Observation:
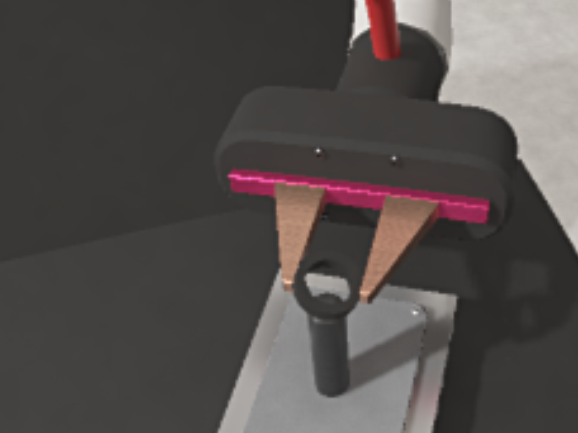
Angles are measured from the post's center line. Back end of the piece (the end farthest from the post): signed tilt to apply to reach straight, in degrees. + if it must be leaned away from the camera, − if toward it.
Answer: 15°

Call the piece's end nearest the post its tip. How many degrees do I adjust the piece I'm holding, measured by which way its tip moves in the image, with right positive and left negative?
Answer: 16°

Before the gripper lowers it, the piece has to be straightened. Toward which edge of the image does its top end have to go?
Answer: Left
